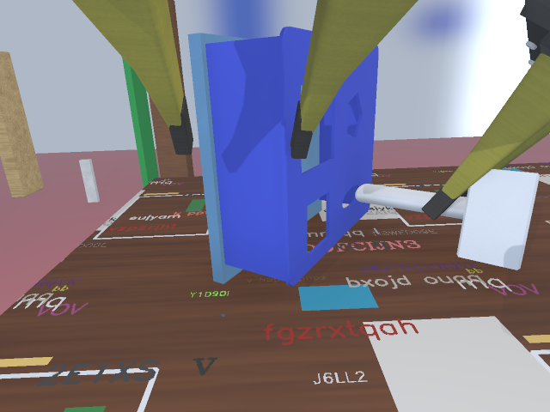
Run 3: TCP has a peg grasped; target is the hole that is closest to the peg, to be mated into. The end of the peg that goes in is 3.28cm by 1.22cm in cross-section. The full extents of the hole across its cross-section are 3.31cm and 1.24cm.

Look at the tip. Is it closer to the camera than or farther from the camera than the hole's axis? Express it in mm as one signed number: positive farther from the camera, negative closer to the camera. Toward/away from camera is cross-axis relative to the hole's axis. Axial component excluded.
8
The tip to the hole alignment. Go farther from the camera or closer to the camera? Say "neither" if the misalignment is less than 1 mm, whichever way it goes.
closer
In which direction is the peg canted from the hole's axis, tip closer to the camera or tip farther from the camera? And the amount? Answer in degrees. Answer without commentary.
farther, 5.6°
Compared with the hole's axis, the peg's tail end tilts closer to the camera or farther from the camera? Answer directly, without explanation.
closer
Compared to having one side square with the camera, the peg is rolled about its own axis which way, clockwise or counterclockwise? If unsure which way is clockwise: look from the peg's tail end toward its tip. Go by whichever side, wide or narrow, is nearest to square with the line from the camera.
counterclockwise
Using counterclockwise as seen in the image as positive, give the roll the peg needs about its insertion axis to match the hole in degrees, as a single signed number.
12.4
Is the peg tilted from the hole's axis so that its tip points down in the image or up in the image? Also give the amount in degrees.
up, 1.4°
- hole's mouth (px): (351, 196)
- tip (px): (365, 192)
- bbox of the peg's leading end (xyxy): [355, 183, 374, 202]
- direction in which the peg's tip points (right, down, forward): [-0.80, -0.17, 0.58]
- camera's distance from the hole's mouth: 23.8 cm
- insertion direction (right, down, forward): [-0.86, -0.14, 0.50]
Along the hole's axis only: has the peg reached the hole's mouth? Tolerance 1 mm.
no
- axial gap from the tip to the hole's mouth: 6 mm
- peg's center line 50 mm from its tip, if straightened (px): (449, 203)
